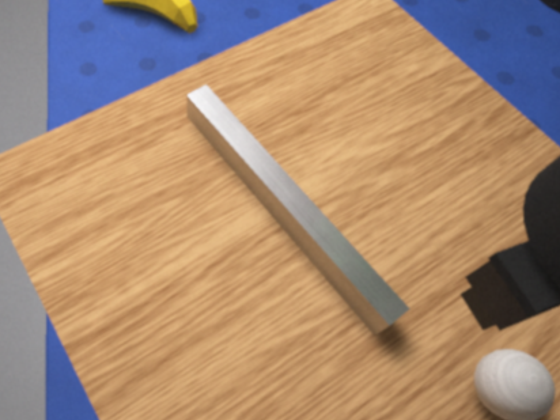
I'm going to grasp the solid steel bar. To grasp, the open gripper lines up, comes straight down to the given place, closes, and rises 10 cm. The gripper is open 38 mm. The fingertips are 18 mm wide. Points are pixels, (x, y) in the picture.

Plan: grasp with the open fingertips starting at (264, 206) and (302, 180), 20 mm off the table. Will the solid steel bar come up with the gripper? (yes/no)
yes
